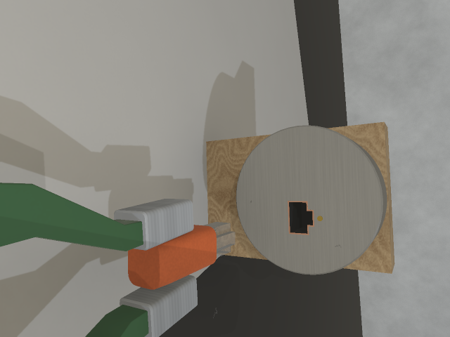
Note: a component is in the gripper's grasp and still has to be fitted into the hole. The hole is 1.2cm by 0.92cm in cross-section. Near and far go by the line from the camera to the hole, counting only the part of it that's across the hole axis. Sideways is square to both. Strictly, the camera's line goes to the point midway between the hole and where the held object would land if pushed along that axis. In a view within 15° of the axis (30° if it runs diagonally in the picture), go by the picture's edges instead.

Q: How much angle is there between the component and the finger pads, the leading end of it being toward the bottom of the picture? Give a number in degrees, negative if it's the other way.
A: +4
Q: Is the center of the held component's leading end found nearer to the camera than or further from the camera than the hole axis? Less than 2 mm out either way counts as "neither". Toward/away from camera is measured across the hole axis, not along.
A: Further
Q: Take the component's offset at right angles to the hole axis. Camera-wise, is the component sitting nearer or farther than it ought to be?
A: farther
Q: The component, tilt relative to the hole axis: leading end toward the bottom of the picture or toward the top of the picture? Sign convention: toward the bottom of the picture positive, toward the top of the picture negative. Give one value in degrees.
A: -1
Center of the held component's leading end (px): [223, 236]
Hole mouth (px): [298, 217]
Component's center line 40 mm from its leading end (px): [153, 260]
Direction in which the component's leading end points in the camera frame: [0.52, 0.00, 0.85]
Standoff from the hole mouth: 10.3 mm
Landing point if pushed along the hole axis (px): [236, 232]
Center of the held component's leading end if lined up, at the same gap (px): [288, 220]
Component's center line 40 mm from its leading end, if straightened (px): [153, 257]
